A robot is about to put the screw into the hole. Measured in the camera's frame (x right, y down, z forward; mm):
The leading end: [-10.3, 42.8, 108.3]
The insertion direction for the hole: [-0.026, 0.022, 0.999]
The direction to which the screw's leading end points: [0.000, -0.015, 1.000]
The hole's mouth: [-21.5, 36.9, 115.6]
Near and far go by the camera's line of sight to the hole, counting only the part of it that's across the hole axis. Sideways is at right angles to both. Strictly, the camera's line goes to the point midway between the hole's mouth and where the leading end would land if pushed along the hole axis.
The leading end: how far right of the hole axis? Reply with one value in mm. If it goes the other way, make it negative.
+12.4
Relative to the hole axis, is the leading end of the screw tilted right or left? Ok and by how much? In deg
right, 0.7 deg
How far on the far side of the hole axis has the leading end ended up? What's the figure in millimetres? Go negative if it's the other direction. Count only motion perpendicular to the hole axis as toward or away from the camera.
+2.2
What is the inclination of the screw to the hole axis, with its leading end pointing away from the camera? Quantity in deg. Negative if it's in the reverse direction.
-2.5
